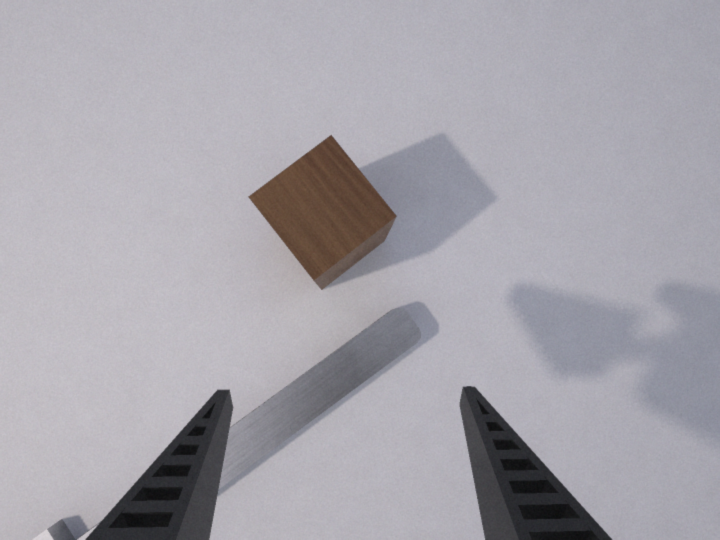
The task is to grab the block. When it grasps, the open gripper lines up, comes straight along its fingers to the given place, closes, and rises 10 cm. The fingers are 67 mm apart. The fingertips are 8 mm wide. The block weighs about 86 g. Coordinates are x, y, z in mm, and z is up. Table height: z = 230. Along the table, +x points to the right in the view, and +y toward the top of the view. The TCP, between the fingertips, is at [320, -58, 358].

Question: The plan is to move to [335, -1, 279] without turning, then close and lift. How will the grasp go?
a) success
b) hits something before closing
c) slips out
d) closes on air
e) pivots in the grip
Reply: b

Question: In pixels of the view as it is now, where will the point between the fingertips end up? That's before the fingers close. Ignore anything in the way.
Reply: [378, 245]

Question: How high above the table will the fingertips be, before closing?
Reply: 49 mm
